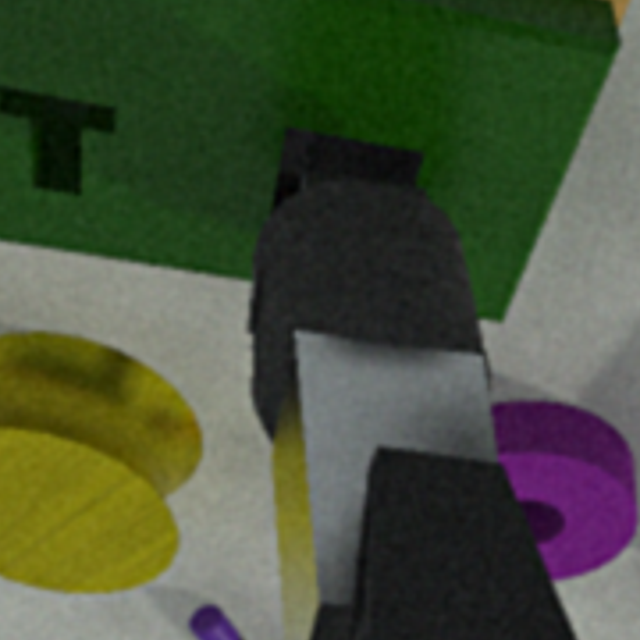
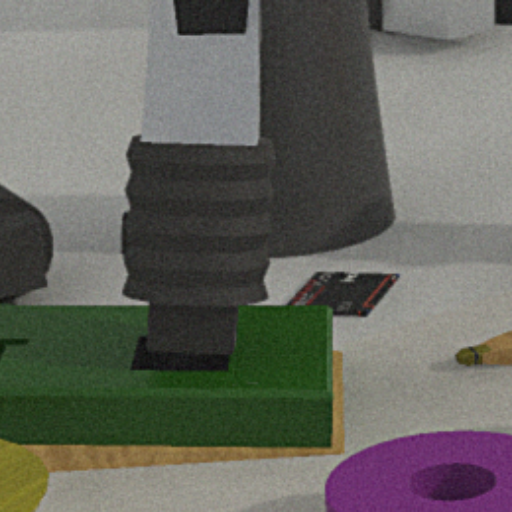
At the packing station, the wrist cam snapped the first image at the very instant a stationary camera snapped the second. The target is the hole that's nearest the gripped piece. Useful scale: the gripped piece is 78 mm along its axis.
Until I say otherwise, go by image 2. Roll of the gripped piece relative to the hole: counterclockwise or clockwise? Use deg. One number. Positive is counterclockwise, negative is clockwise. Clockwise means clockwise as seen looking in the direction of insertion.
0
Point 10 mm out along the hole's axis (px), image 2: (181, 305)
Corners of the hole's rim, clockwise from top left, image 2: (138, 335), (232, 336), (227, 371), (130, 370)
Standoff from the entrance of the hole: 2.9 mm
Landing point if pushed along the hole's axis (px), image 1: (354, 216)
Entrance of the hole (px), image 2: (182, 353)
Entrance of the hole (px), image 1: (342, 196)
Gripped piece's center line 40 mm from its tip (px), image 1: (373, 409)
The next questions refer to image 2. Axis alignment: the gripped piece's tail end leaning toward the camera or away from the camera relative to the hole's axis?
Away
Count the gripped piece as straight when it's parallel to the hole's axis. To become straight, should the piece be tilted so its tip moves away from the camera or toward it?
It should be tilted so its tip moves away from the camera.
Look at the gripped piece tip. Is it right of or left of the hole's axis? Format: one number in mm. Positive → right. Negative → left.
2.1
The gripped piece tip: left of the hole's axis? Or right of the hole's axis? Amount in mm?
Right, 2.1 mm
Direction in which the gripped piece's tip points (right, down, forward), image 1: [-0.06, -0.71, 0.70]
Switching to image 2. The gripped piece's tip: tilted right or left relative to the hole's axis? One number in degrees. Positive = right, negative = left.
-3
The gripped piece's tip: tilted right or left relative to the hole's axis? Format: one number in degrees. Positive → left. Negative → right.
3
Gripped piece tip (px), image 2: (192, 345)
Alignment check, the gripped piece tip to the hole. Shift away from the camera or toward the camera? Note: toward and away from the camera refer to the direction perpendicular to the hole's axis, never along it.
Away
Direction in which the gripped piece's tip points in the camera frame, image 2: [-0.02, 0.94, 0.33]
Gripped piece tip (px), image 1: (354, 229)
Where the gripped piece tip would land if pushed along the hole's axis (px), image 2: (192, 358)
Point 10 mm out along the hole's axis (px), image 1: (341, 243)
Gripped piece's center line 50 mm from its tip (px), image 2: (203, 83)
